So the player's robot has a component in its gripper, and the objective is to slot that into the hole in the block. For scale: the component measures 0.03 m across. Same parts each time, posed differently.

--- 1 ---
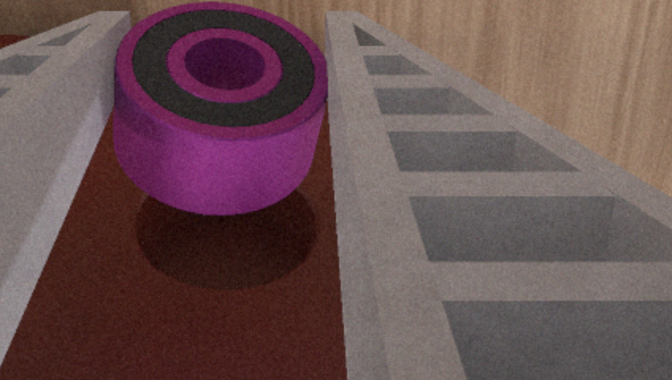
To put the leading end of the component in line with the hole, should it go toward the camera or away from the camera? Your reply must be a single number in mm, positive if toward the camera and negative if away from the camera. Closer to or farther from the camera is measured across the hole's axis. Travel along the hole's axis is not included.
-5
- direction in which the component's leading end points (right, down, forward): [-0.16, 0.78, 0.61]
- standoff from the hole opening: 21 mm

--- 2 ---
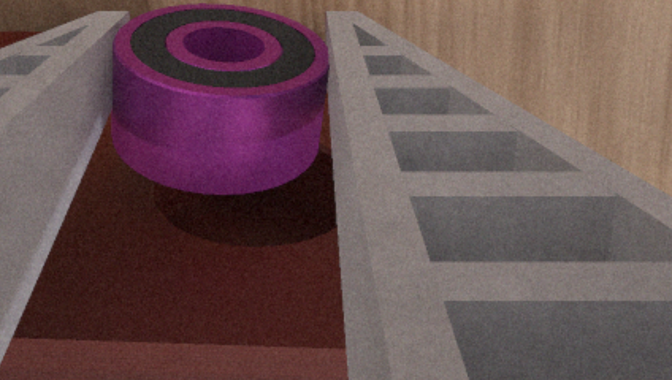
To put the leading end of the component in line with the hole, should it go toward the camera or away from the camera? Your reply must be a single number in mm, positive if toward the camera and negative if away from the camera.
0
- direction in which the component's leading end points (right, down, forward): [-0.11, 0.90, 0.42]
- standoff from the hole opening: 8 mm

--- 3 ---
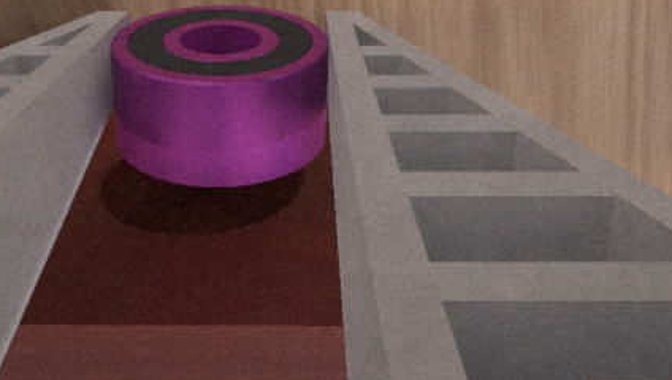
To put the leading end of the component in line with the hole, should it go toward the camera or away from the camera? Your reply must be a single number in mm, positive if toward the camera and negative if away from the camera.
-5
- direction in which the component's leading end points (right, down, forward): [-0.02, 0.93, 0.37]
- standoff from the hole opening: 10 mm

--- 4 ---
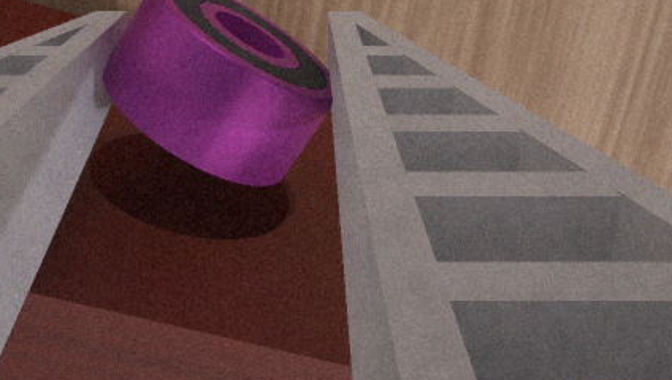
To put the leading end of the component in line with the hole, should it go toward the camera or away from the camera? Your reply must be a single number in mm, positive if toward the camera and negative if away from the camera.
-3
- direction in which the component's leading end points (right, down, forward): [-0.54, 0.81, 0.23]
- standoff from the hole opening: 11 mm

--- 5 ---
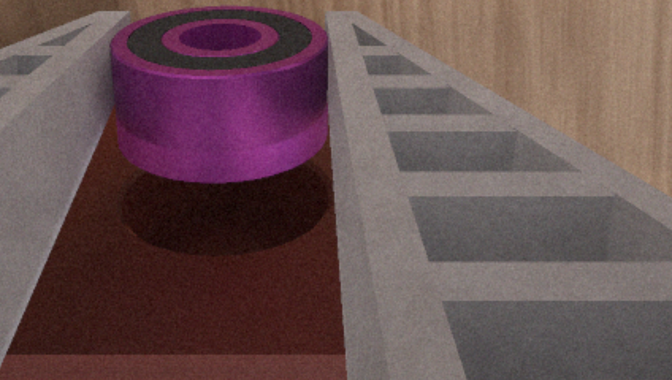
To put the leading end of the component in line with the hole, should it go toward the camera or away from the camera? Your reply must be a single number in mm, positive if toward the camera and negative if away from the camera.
0
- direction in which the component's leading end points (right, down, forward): [0.00, 0.94, 0.34]
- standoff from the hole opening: 10 mm

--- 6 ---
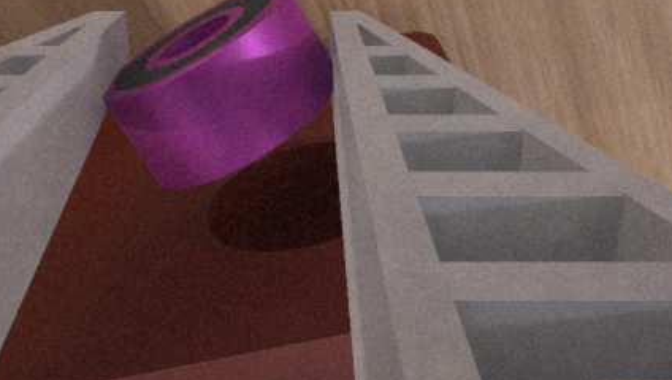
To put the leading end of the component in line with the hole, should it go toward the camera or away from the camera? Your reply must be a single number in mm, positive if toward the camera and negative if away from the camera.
-1
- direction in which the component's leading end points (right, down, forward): [0.49, 0.83, 0.27]
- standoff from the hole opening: 13 mm

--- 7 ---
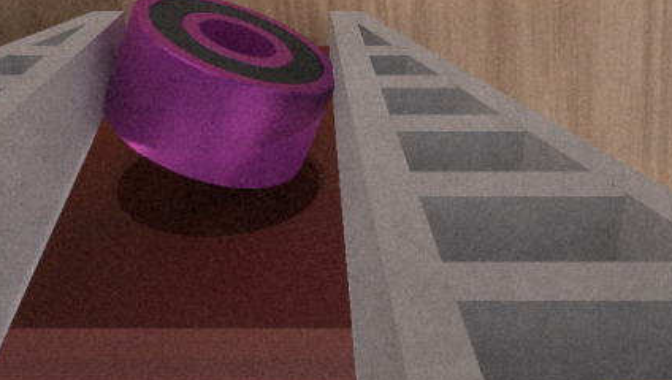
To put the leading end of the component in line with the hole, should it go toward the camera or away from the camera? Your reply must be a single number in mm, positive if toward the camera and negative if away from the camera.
-3
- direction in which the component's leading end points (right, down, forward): [-0.35, 0.88, 0.32]
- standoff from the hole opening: 10 mm

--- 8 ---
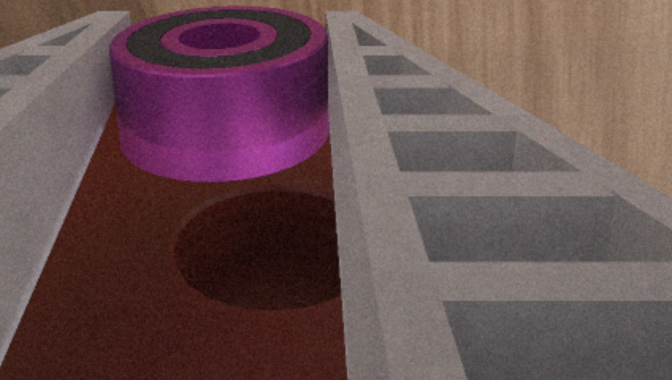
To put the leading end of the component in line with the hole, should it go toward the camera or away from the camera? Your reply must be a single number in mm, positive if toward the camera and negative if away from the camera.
1
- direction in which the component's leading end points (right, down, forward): [0.03, 0.94, 0.34]
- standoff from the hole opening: 19 mm
